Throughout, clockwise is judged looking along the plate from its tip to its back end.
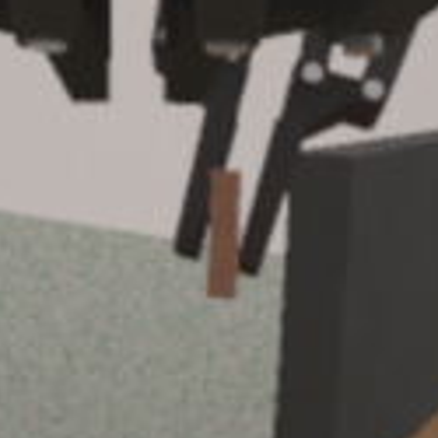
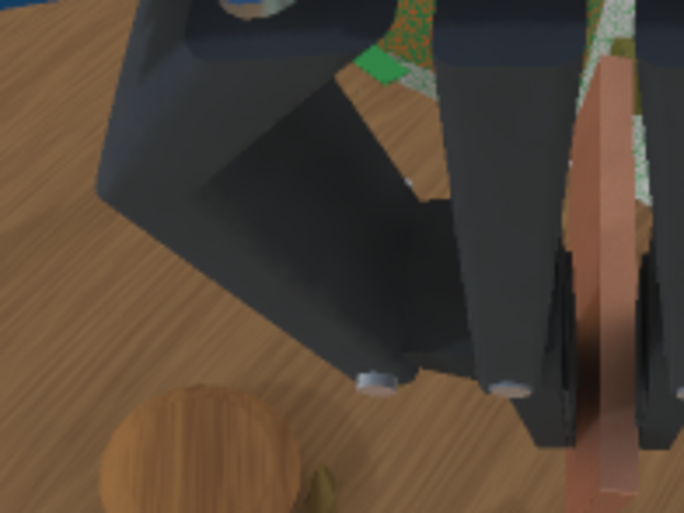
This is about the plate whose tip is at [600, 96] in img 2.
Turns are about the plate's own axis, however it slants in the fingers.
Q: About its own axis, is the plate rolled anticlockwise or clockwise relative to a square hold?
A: Anticlockwise
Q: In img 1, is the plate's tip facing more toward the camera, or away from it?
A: Toward
